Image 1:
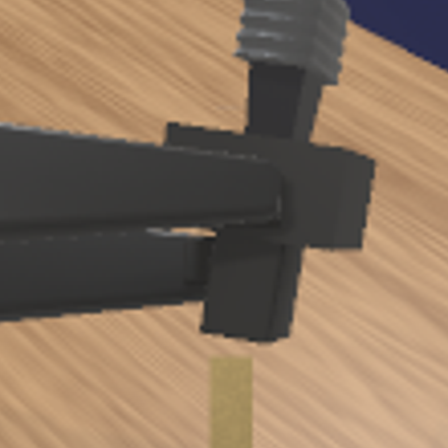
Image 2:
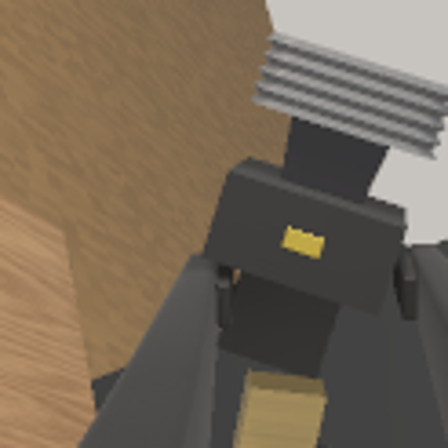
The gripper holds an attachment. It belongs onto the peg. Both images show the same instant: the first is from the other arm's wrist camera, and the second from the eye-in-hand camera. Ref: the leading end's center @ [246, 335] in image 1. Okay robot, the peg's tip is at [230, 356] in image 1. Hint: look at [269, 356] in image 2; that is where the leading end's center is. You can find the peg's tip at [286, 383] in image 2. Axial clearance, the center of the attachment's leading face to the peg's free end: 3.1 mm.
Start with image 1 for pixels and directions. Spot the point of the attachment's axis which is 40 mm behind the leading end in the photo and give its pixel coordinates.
[291, 53]
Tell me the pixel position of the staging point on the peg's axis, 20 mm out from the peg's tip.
[230, 214]
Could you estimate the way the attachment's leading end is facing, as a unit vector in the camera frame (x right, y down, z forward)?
[-0.16, 0.98, 0.11]
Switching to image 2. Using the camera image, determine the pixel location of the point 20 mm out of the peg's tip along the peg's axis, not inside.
[311, 266]
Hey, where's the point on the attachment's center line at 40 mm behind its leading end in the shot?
[347, 113]
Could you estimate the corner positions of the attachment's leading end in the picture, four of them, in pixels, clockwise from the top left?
[225, 332], [320, 364], [316, 381], [215, 347]
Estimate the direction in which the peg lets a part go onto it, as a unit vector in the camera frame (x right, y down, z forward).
[-0.19, 0.94, 0.27]
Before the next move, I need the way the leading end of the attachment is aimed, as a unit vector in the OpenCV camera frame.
[-0.30, 0.95, 0.10]
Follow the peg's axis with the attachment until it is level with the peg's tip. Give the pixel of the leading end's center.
[265, 373]
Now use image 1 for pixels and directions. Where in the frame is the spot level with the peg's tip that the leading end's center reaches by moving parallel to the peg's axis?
[246, 356]
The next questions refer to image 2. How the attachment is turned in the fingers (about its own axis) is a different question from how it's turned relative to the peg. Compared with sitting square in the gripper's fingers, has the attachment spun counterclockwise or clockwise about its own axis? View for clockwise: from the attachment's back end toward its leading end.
clockwise
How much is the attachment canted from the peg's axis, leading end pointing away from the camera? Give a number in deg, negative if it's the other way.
-10
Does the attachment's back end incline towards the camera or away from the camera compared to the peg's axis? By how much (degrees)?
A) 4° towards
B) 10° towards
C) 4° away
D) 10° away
D
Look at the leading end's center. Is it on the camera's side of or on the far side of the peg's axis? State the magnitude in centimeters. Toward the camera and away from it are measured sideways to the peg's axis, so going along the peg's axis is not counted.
far side, 0.17 cm
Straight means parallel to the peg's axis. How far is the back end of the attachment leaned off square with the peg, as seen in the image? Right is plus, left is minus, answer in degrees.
6°
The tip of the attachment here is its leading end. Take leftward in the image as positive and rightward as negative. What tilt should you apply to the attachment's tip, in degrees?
-6°
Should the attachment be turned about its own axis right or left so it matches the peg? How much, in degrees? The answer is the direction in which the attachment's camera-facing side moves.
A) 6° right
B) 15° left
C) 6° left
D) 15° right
D
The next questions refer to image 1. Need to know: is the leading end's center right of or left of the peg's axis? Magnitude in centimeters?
right, 0.22 cm
